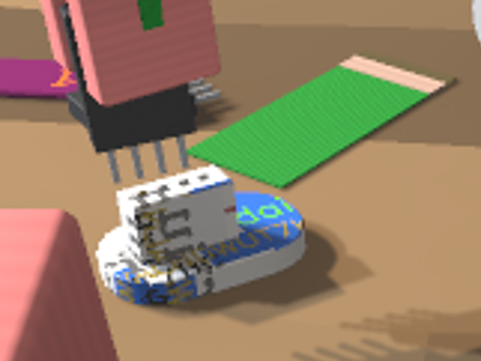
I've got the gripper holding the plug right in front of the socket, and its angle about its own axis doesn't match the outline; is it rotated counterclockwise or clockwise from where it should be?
It's rotated 11° clockwise from where it should be.
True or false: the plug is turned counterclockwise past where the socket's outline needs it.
False
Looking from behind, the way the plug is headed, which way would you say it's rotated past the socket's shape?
Clockwise.
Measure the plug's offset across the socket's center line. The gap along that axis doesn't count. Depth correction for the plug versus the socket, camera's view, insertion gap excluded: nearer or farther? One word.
farther
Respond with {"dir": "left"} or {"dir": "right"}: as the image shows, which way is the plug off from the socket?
{"dir": "left"}
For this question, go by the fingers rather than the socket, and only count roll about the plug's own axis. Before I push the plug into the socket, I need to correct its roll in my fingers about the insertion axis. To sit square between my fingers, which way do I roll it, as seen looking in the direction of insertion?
Counterclockwise
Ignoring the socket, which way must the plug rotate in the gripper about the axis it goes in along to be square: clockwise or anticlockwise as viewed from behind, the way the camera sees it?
anticlockwise
